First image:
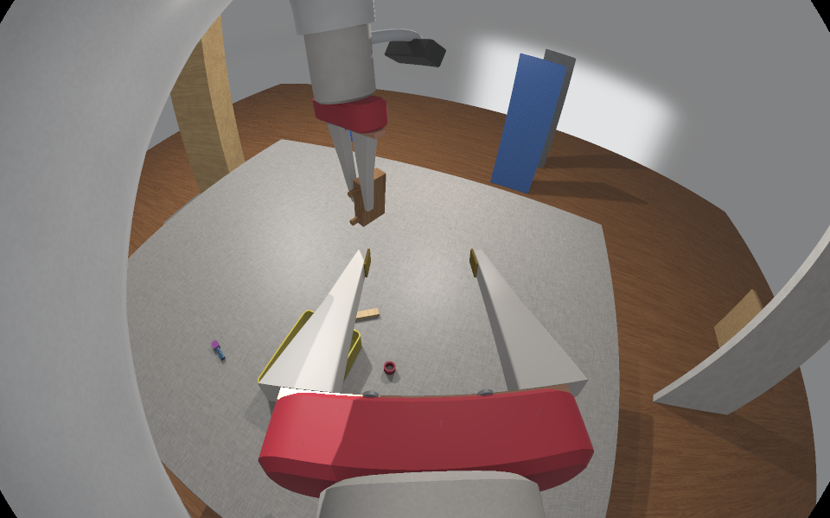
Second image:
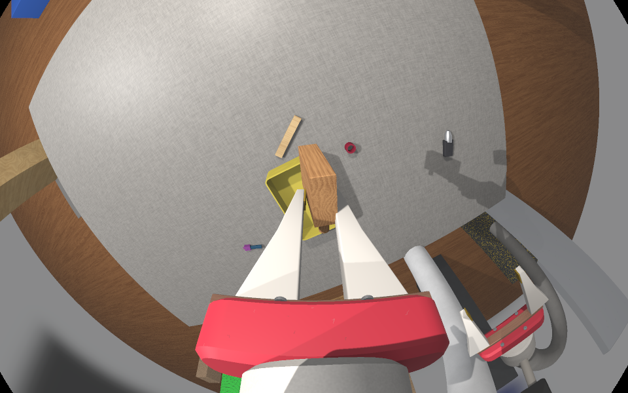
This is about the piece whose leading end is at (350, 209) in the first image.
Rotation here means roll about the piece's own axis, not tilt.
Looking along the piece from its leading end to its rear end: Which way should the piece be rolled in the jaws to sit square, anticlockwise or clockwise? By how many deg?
anticlockwise, 9.5°
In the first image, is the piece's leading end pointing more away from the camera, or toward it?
toward
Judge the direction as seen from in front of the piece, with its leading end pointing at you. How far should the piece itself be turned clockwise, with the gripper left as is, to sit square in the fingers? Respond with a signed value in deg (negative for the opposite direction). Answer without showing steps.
-9.5
